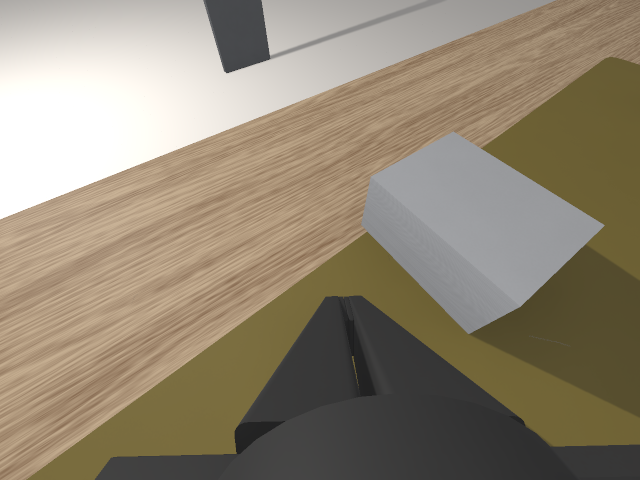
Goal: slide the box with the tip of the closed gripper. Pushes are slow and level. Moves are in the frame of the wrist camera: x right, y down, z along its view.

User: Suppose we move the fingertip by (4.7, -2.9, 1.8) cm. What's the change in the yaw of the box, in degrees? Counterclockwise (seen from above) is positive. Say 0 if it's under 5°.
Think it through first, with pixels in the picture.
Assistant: The push goes from (343, 312) to (432, 247).
In the picture, it goes mostly right.
The center of mass is at (460, 225). Projected to the push's height, it's at (454, 232).
The push's line passes through the center of mass.
Pushing right, through the center of mass, slides it with almost no turn.
Answer: 0

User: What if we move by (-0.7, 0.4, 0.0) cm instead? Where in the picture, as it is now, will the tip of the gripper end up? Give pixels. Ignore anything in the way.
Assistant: (328, 321)

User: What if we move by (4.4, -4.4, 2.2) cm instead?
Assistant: (422, 217)
